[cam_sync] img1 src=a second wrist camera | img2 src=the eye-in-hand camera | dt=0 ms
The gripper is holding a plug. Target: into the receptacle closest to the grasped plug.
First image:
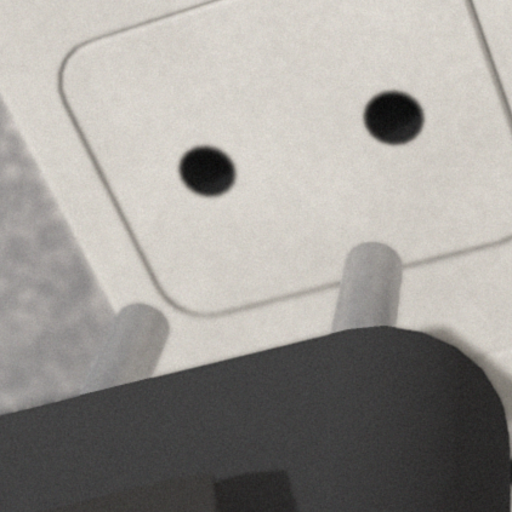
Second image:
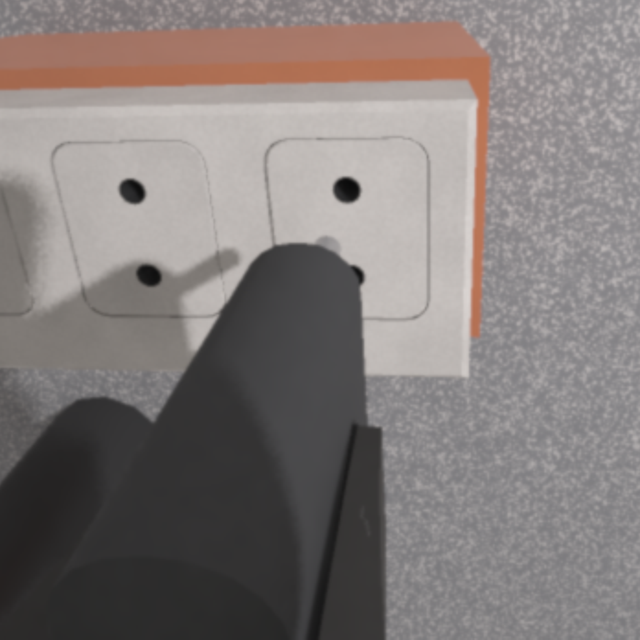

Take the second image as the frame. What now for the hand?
It's lined up and straight, so push it straight in.
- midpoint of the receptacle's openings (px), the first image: [298, 145]
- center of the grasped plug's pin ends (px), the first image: [256, 293]
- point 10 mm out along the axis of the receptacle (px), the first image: [281, 198]
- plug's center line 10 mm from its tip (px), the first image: [230, 377]
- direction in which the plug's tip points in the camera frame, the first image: [0.11, -0.42, 0.90]
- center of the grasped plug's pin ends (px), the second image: [331, 300]
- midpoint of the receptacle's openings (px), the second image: [349, 234]
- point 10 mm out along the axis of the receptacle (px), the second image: [342, 257]
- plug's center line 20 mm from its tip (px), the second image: [308, 382]
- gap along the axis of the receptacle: 24.7 mm
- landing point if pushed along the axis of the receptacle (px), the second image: [349, 237]
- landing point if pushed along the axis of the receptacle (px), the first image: [303, 143]
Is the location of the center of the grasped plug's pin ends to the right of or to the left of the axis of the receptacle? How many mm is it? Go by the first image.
right, 0.4 mm
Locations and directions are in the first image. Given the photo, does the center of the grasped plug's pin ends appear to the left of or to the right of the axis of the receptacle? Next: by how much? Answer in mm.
right, 0.4 mm
